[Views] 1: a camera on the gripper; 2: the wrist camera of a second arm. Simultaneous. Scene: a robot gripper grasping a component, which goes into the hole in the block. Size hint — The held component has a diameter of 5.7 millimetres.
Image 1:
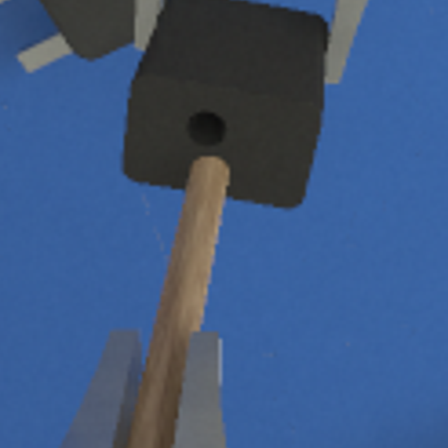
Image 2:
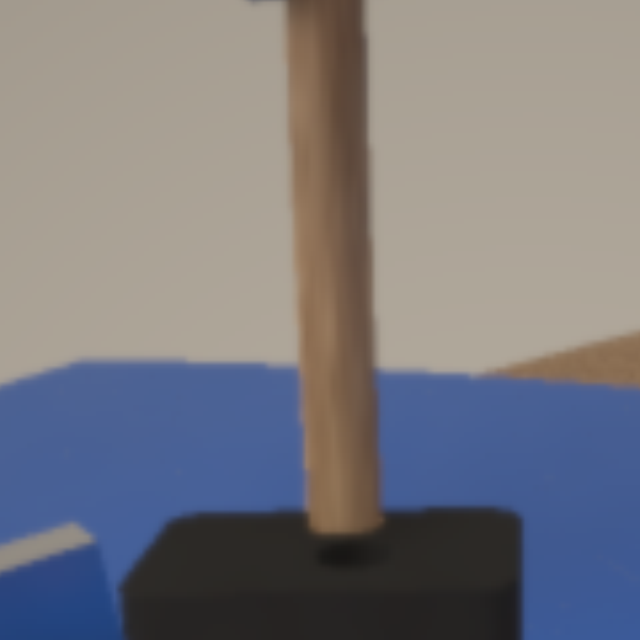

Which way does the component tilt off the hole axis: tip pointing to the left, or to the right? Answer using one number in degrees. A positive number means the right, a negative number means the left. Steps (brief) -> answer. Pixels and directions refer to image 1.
Tip at x=210, y=172
50 mm back along its center line: x=159, y=414
If it were straight, that would be at x=157, y=414
The difference has a component of 2.0 px to the right
At about 8.89 px/mm, that's 2.0 / 8.89 = 0.2 mm
Its back end leans asin(0.2 / 50) = 0° that way
So: 0

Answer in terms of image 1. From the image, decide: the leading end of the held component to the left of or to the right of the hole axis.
Right

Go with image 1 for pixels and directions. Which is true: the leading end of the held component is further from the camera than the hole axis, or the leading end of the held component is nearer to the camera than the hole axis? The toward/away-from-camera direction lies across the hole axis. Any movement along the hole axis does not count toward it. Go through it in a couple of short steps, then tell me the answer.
Image 1: tip at x=210, y=172, hole at x=206, y=129
Image 2: tip at x=345, y=522, hole at x=355, y=554
Let g be the gap along the axis, d the offset away from image 1's camera, and s the offset to the right in image 1
s ≈ 2.0 mm
In image 1 it looks 6.2 mm out along the axis: 0.52 g + 0.86 d - 0.01 s = 6.2
In image 2 it looks 2.5 mm out along the axis: 0.95 g + 0.31 d + 0.06 s = 2.5
Solving: g = 0.2 mm, d = 7.1 mm
So: Further
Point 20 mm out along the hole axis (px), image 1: x=187, y=205
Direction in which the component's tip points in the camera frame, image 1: [0.07, -0.67, 0.74]
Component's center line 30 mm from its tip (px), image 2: x=328, y=132
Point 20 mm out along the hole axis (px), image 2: x=343, y=280
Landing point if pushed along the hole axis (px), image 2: x=345, y=525
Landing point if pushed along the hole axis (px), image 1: x=210, y=171

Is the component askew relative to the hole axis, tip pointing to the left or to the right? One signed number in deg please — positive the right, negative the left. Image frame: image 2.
0
